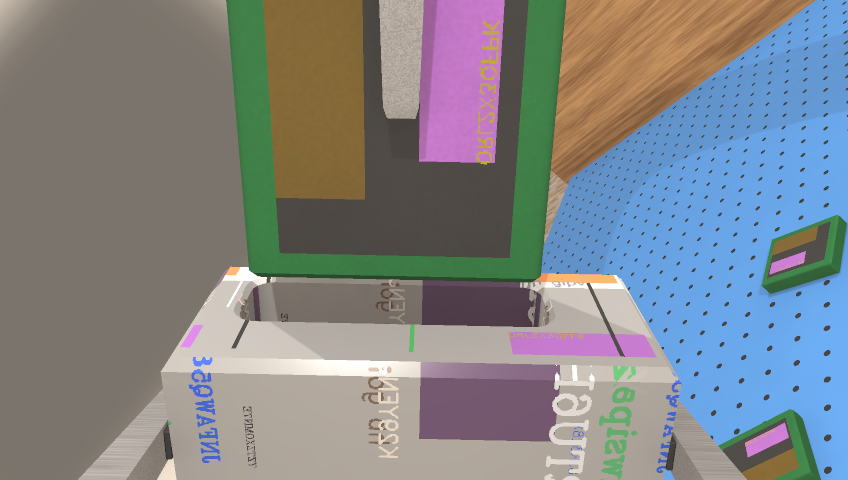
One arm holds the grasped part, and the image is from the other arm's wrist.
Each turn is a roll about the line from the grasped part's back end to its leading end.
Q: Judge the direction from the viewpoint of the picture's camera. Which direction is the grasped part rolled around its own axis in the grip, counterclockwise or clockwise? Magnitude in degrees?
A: 0°
